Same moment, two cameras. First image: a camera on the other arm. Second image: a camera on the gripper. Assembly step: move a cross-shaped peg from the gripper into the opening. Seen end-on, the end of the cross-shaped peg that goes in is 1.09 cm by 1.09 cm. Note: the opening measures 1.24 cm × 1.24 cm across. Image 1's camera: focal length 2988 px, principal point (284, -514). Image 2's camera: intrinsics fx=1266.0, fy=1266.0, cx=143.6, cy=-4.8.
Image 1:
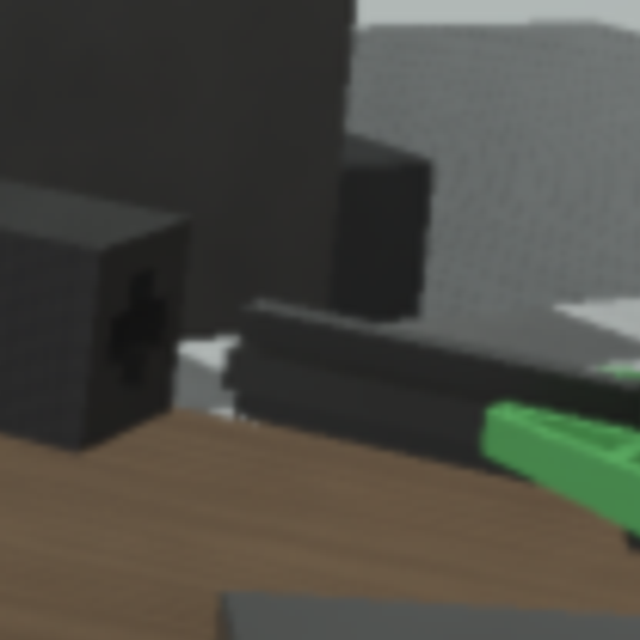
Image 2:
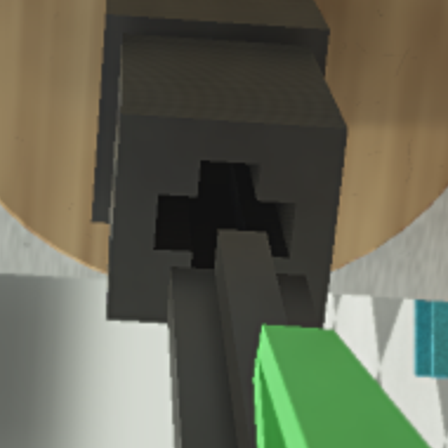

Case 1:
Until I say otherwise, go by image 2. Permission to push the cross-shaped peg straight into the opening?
Yes. It's lined up and straight, so slide it straight in.

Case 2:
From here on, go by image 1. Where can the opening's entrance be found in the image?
(137, 332)

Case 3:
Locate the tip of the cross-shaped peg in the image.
(246, 357)

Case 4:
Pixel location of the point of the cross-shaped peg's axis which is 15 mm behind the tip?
(386, 387)

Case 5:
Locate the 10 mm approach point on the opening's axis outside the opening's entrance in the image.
(226, 351)

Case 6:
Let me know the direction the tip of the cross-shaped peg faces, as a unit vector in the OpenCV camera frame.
[-0.91, -0.07, 0.42]

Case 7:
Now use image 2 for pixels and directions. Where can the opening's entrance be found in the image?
(224, 226)

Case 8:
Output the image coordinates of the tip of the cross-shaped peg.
(236, 292)

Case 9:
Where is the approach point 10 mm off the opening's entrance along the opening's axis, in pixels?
(233, 278)

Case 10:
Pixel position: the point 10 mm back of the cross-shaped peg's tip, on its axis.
(246, 358)

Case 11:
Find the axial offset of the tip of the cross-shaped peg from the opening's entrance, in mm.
12.3 mm

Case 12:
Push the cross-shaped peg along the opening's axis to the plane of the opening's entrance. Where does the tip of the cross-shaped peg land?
(225, 227)

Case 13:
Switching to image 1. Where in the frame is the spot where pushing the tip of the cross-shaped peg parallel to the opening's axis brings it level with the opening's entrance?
(137, 333)
